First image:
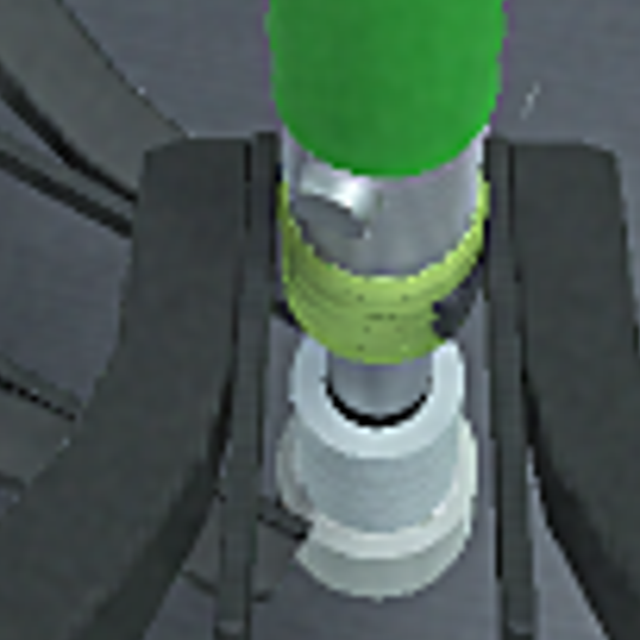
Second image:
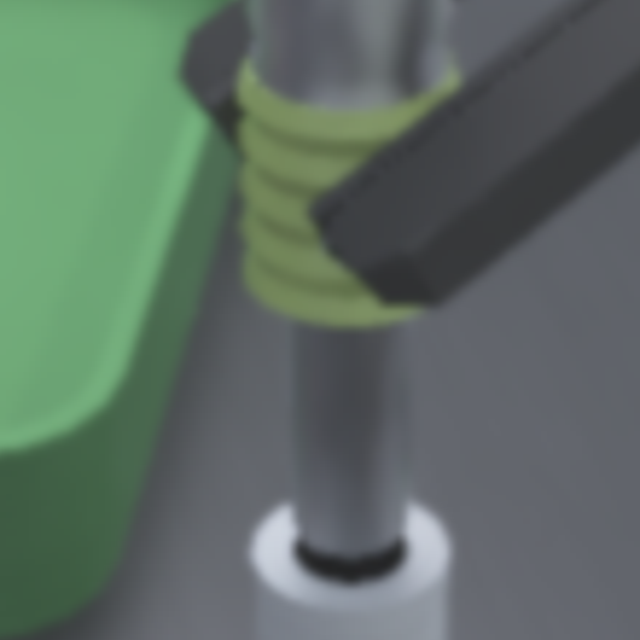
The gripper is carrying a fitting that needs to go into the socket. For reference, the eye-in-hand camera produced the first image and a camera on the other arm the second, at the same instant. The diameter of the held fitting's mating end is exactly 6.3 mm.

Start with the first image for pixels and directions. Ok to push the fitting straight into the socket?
Yes. It's lined up and straight, so slide it straight in.
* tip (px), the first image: (379,369)
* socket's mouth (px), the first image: (378,378)
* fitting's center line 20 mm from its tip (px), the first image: (382,248)
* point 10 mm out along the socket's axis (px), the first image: (378,323)
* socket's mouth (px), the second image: (350,549)
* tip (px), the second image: (350,520)
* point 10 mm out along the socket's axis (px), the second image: (350,399)
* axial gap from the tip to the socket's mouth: 2 mm
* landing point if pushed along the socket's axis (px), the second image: (350,547)
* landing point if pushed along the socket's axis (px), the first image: (379,379)
